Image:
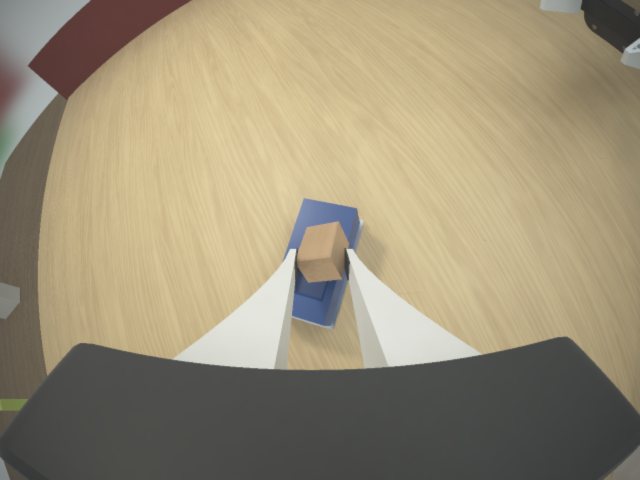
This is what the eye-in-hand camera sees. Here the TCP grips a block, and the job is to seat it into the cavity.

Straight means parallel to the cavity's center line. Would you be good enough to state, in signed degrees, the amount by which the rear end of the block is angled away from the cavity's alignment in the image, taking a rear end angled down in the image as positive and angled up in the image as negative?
-29.6°
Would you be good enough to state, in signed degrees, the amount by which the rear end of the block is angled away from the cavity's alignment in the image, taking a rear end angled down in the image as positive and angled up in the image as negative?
-29.6°
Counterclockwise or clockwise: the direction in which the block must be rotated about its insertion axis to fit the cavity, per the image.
clockwise
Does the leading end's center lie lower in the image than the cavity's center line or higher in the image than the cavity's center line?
higher
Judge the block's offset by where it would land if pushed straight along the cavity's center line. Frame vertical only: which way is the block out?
Toward the top
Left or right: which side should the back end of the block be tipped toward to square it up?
Right
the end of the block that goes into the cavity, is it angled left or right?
right
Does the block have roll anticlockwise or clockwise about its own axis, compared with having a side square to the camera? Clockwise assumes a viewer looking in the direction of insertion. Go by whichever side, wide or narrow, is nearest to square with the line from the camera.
clockwise
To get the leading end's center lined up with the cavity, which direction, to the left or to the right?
left
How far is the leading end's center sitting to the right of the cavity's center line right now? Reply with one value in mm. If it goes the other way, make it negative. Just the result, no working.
+14.8
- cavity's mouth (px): (311, 272)
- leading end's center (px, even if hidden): (329, 263)
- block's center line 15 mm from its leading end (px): (320, 247)
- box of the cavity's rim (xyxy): [289, 247, 333, 298]
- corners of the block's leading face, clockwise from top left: (319, 249), (348, 245), (341, 279), (310, 282)
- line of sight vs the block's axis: 48.6 deg
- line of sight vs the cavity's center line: 17.7 deg
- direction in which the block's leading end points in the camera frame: [0.40, 0.71, 0.58]
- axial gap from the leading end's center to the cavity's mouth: 11.0 mm
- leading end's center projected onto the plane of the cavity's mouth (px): (332, 267)
